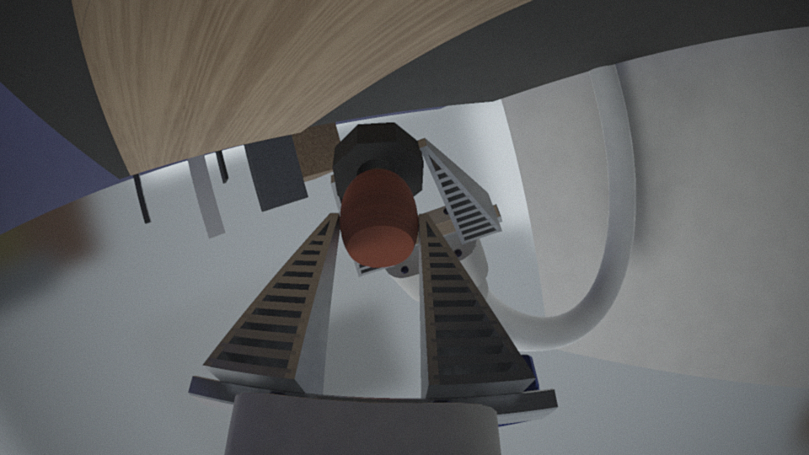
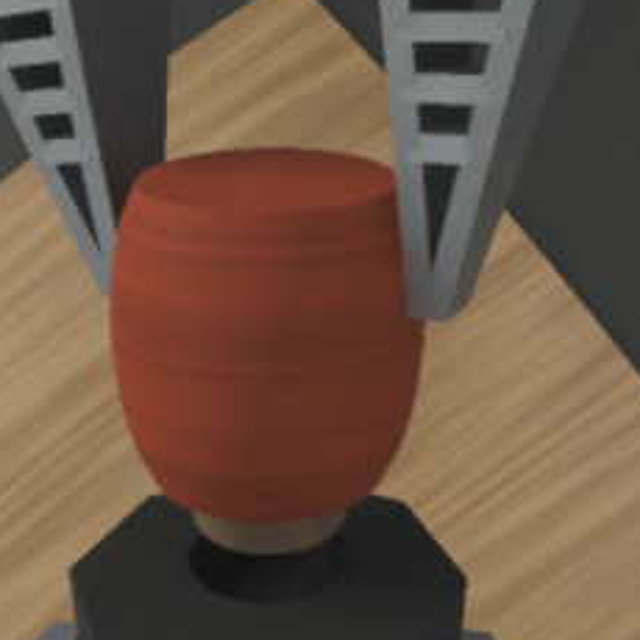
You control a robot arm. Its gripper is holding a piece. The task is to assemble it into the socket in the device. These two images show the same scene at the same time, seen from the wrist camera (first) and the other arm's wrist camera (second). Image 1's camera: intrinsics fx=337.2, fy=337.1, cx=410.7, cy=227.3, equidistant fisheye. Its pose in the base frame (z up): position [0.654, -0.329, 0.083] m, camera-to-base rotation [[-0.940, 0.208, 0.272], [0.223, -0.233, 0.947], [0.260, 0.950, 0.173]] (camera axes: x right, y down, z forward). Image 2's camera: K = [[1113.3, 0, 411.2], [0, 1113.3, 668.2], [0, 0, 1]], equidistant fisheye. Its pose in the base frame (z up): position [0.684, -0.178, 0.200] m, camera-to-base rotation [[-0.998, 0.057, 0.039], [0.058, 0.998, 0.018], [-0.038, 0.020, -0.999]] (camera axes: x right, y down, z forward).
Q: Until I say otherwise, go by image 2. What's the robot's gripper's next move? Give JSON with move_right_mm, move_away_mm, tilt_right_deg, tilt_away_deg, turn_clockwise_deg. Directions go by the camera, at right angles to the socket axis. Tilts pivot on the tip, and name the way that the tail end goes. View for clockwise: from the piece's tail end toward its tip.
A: {"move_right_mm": -0.2, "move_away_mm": -0.1, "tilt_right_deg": 0, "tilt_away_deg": 0, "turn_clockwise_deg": 0}
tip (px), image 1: (377, 182)
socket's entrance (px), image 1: (376, 174)
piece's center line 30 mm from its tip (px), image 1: (379, 235)
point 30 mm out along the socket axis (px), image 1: (379, 225)
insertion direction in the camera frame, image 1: [-0.10, -0.74, 0.66]
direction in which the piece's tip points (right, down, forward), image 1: [-0.10, -0.74, 0.66]
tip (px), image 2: (270, 513)
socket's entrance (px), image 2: (269, 555)
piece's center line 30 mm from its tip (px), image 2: (267, 238)
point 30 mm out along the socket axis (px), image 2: (265, 290)
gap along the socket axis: 5.2 mm
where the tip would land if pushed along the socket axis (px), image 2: (271, 554)
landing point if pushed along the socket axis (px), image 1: (376, 174)
